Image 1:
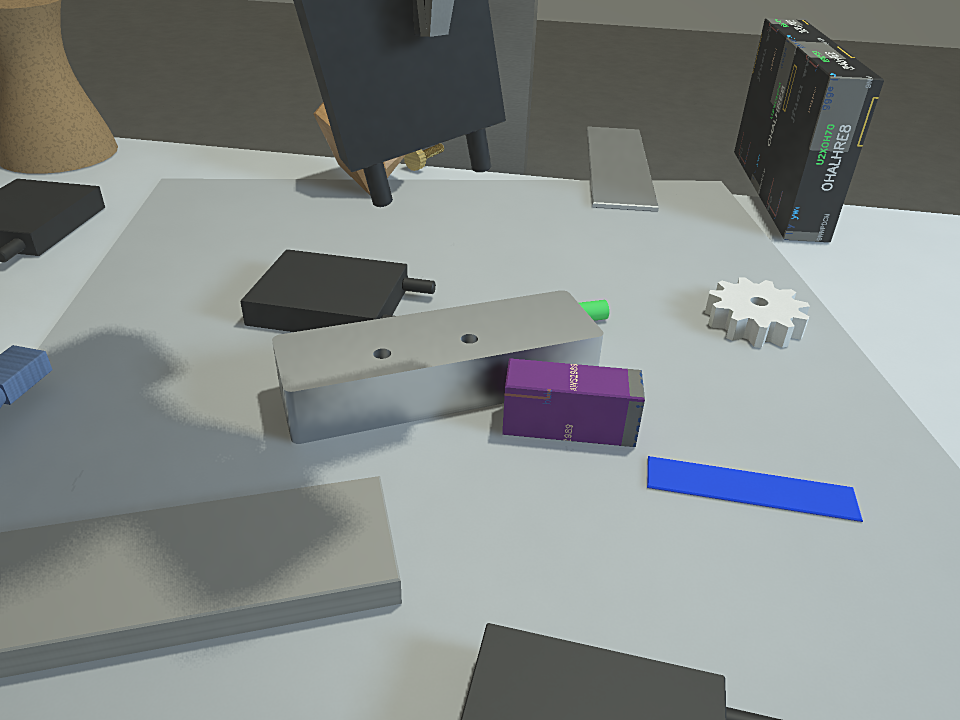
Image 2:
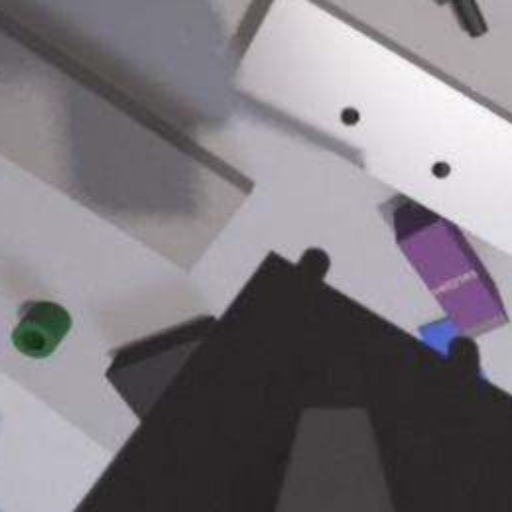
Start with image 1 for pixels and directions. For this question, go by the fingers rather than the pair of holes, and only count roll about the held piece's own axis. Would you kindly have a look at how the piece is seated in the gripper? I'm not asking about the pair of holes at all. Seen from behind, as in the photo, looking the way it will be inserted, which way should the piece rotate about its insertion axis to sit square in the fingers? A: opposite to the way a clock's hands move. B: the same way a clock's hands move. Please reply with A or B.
A
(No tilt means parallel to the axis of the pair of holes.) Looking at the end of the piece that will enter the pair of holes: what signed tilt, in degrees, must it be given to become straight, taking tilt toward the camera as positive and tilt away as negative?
2°
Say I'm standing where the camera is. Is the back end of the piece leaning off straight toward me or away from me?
Toward
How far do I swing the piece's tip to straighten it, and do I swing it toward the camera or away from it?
2°, toward the camera
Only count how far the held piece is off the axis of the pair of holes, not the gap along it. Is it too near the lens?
Yes
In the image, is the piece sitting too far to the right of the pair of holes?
Yes
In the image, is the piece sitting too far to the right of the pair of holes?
Yes
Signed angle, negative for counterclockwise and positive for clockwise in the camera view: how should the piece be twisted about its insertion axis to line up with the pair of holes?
4°
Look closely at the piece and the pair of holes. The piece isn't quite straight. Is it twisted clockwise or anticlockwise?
anticlockwise
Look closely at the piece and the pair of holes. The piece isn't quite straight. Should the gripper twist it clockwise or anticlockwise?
clockwise
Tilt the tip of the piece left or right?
Left
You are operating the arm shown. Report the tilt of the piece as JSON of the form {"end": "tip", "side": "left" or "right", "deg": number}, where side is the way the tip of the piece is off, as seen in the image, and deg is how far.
{"end": "tip", "side": "right", "deg": 11}
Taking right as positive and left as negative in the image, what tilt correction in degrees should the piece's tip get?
-11°
